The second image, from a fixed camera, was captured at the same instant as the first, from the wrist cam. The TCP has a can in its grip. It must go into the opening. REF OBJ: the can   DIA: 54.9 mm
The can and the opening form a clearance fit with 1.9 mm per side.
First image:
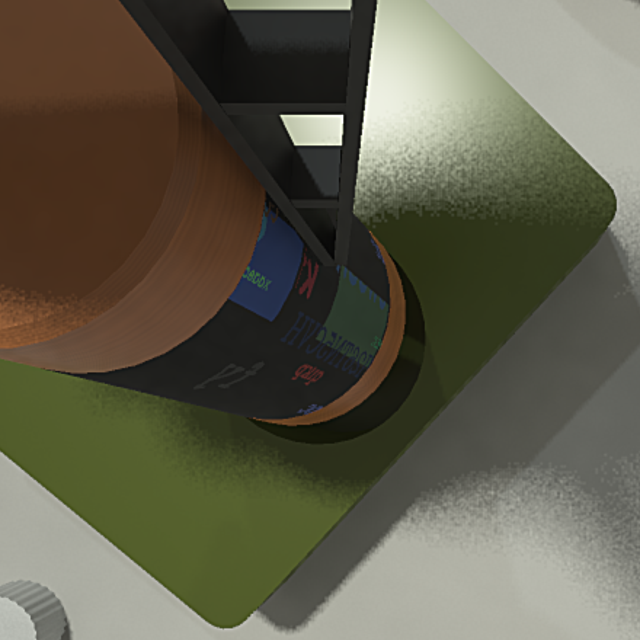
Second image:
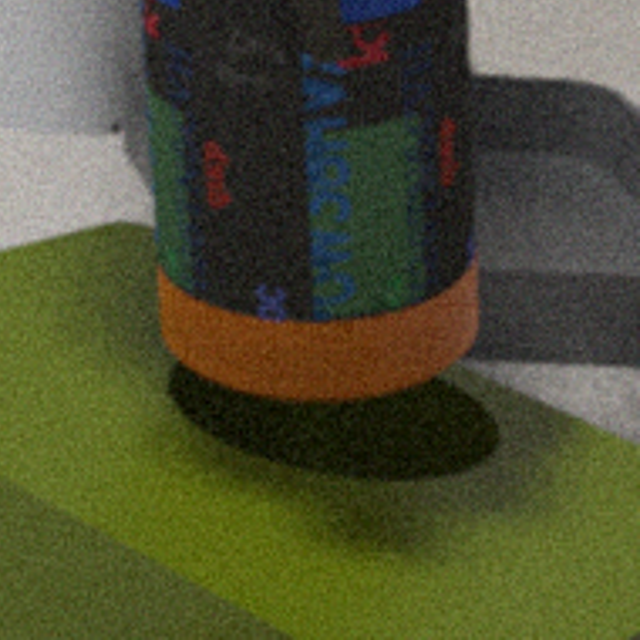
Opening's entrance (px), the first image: [314, 334]
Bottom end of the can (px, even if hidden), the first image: [299, 316]
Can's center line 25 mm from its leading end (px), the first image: [257, 292]
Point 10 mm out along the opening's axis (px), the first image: [305, 334]
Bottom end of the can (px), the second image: [318, 330]
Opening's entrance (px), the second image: [331, 407]
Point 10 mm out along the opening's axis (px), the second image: [339, 355]
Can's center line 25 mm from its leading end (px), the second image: [312, 203]
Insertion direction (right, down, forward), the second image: [-0.08, 0.96, 0.26]
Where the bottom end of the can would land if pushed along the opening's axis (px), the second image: [307, 404]
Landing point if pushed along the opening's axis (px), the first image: [312, 318]
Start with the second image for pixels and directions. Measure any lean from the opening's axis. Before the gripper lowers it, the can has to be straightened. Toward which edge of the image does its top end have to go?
Right
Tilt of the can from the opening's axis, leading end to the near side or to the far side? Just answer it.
Far side
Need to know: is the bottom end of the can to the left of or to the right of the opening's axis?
Left
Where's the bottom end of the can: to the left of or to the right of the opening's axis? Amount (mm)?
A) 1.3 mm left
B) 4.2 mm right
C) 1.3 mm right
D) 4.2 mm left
D
